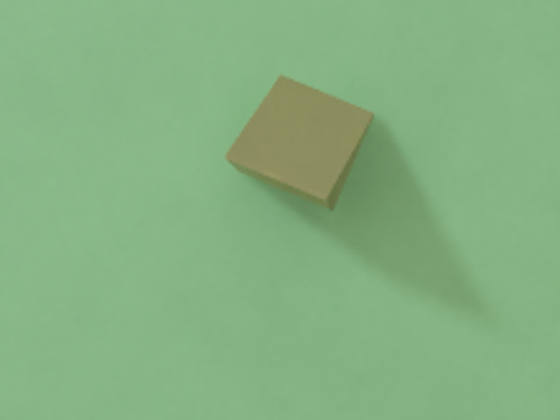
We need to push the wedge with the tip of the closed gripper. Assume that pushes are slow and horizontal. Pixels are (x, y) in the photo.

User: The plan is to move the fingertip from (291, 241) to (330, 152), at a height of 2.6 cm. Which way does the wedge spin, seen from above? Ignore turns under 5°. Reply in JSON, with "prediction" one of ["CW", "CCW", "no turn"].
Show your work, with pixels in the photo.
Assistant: In the photo, it goes mostly up.
The center of mass is at (297, 151). Projected to the push's height, it's at (295, 147).
The push's line passes right of the center of mass.
Pushing up, right of the center of mass, turns it counterclockwise.
Answer: {"prediction": "CCW"}
